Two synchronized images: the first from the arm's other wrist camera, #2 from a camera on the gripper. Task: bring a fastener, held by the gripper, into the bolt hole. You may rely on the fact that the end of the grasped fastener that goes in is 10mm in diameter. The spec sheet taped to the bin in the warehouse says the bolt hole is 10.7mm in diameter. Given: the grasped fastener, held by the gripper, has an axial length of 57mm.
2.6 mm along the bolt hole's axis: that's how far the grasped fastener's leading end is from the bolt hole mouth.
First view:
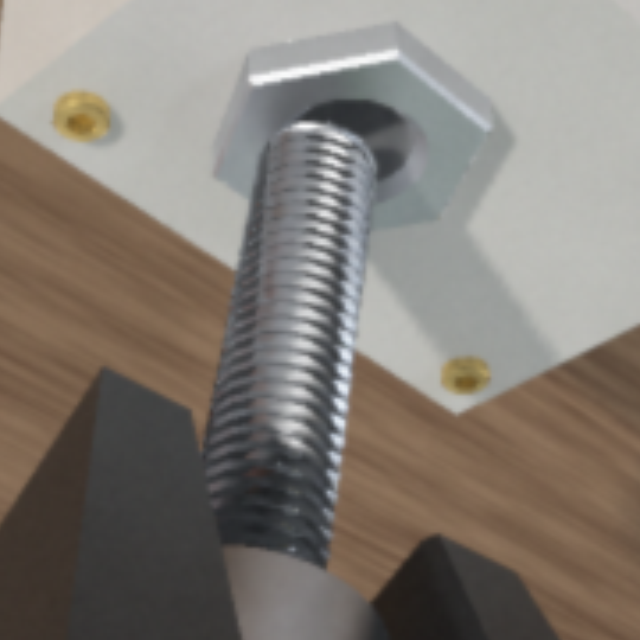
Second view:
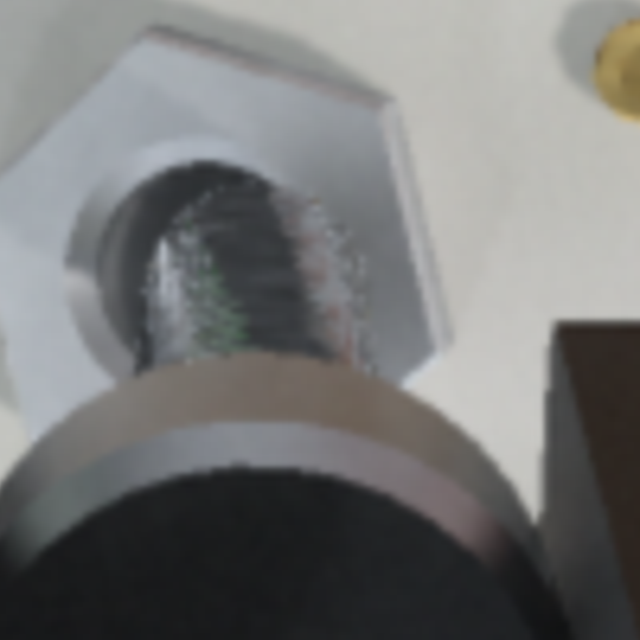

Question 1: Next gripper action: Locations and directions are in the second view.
Tilt the fastener's rear end 10 degrees left and 5 degrees up in the image, pivoting on its tip. Shift the fastener 3.0 mm left. Then guide it straight in.
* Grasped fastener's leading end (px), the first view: x=317, y=167
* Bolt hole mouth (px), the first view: x=349, y=155
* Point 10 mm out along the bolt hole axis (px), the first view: x=351, y=248
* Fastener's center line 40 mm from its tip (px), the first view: x=257, y=540
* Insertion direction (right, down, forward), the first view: [0.03, -0.84, 0.54]
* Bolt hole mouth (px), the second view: x=202, y=278
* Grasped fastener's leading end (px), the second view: x=256, y=285
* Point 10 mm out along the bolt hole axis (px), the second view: x=157, y=311
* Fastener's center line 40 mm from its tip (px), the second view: x=256, y=563
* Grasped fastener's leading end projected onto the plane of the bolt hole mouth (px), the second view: x=266, y=277
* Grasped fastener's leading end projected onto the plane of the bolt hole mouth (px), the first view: x=317, y=143
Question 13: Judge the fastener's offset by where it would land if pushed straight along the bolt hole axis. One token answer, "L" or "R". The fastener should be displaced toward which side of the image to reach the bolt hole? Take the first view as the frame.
R
